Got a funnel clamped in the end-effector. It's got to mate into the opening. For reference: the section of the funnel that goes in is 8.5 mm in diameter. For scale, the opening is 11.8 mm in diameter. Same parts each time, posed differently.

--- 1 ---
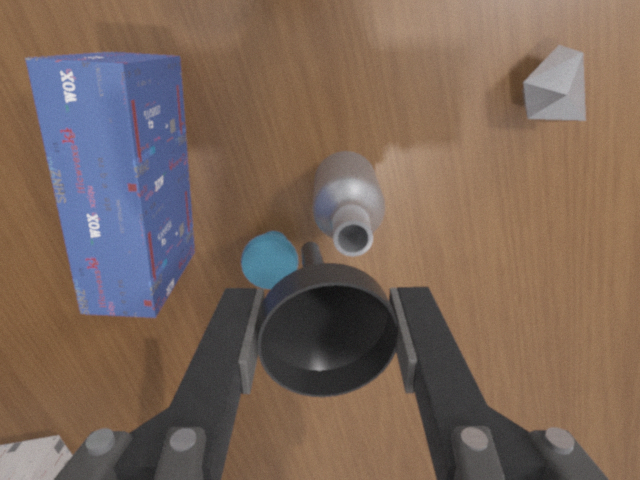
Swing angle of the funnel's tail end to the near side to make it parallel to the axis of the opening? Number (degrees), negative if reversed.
1
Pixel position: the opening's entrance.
(353, 238)

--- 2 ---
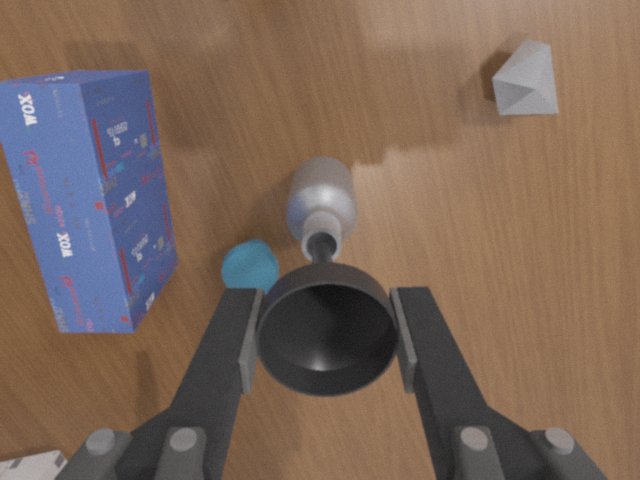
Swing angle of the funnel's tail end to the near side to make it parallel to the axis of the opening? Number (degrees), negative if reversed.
0
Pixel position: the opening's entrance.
(321, 246)

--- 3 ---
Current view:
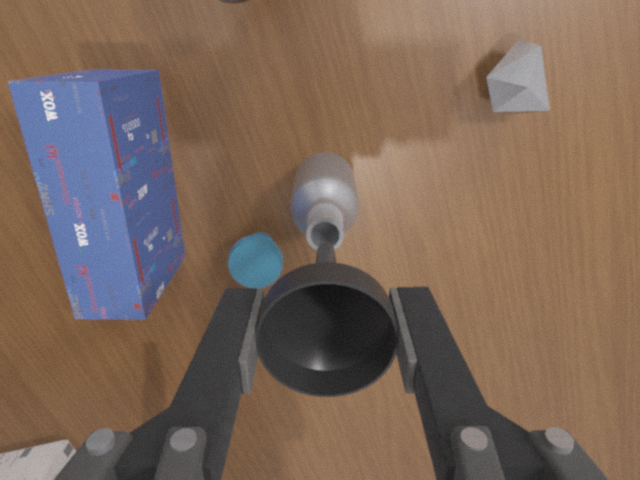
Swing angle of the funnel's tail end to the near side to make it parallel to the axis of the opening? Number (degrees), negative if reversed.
0
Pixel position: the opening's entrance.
(325, 235)

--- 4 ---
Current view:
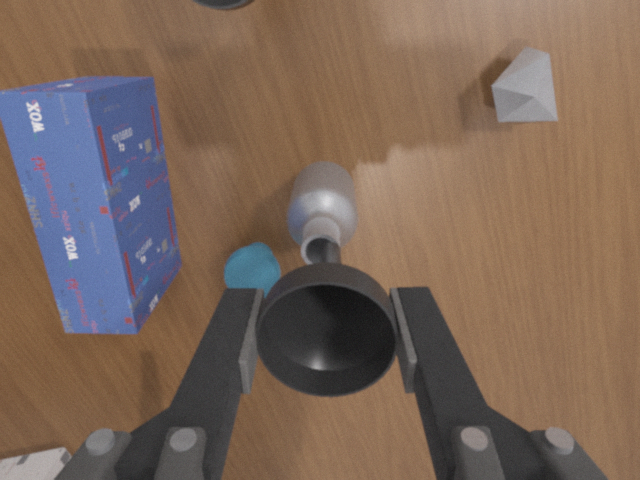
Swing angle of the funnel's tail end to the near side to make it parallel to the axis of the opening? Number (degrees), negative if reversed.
0
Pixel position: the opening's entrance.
(320, 251)

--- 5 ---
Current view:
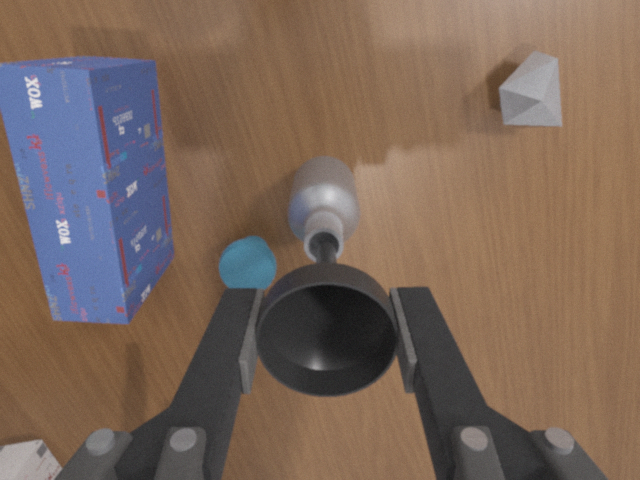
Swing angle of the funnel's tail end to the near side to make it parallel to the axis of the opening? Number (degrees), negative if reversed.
0
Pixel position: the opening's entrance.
(323, 245)

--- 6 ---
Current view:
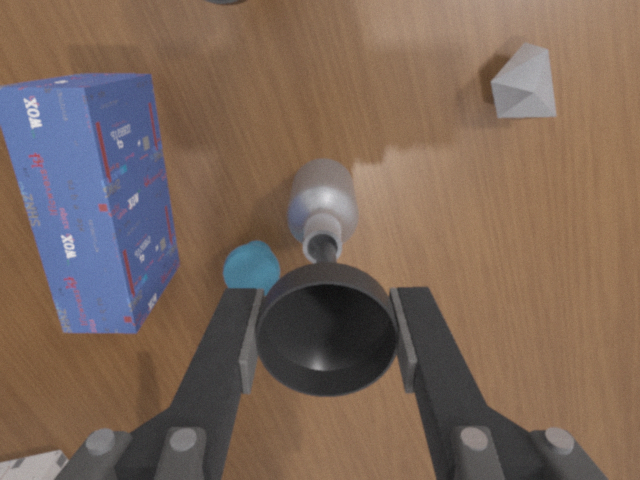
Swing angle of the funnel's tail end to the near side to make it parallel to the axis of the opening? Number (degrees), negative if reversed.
0
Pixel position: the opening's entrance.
(322, 247)

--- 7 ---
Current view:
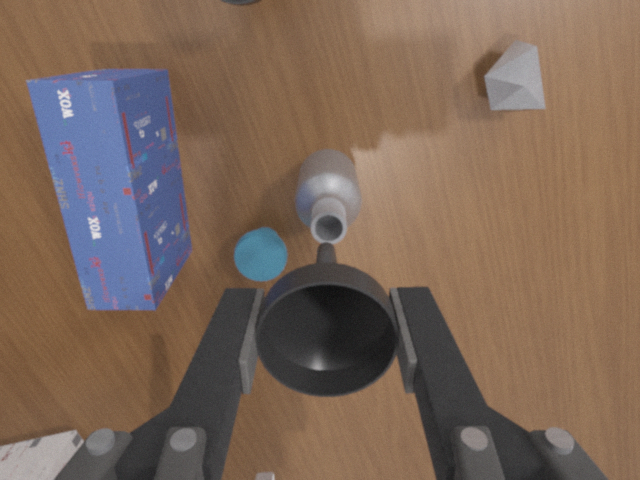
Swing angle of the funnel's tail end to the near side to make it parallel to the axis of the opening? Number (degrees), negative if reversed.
0
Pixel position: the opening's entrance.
(328, 228)
